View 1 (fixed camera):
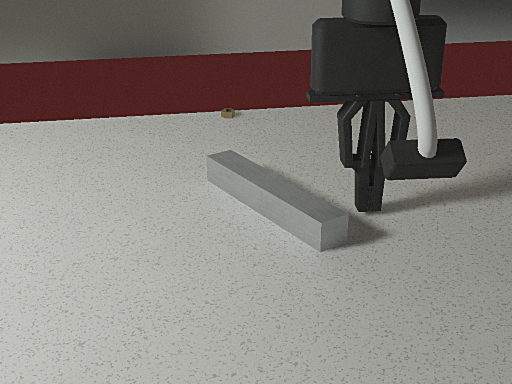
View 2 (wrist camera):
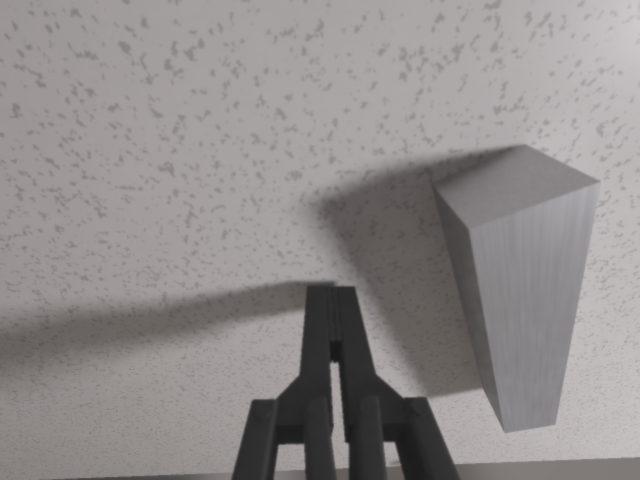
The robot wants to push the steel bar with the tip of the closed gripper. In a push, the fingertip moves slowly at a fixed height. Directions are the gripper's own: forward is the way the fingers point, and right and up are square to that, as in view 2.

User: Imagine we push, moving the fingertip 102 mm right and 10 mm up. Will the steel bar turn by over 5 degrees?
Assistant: Yes.

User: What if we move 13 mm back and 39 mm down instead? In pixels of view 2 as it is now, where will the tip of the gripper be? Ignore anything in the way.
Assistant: (326, 368)

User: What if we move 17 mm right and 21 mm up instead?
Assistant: (374, 264)
